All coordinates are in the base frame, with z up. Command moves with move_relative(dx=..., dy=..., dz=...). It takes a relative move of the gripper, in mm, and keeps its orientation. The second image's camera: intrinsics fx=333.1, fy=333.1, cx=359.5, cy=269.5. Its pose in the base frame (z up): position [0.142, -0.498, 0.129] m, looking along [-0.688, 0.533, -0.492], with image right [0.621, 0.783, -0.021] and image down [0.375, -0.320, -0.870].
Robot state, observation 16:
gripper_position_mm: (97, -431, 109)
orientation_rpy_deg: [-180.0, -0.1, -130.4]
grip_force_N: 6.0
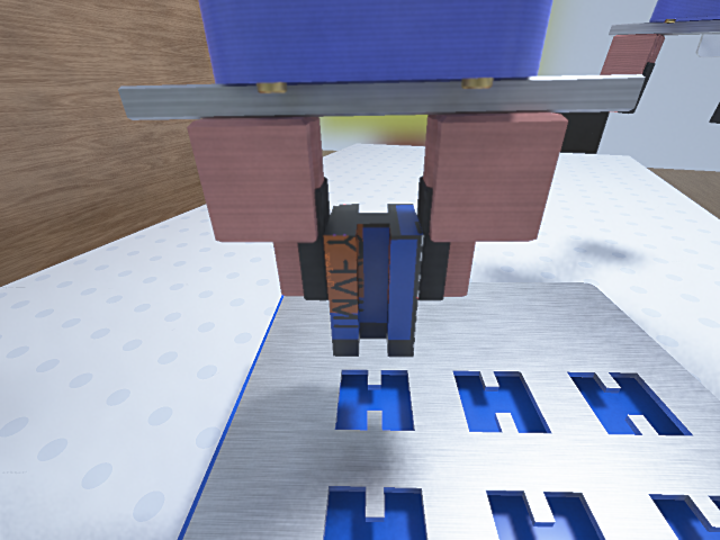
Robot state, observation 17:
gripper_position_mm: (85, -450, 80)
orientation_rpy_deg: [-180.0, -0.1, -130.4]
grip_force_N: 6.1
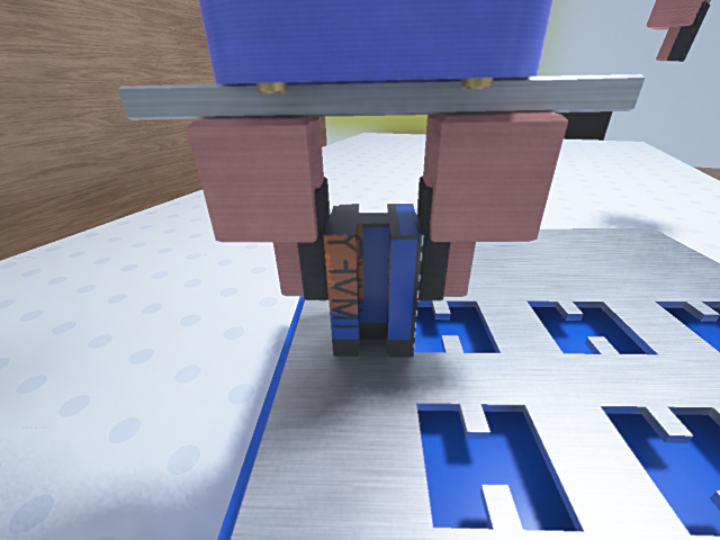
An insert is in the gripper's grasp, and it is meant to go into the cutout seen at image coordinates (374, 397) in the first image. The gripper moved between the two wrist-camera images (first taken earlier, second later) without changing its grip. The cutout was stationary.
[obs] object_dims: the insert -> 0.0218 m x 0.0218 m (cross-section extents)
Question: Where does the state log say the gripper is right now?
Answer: (85, -450, 80)
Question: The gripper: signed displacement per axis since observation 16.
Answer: (-12, -19, -29)
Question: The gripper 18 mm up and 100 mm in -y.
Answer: move_relative(dx=0, dy=-100, dz=18)
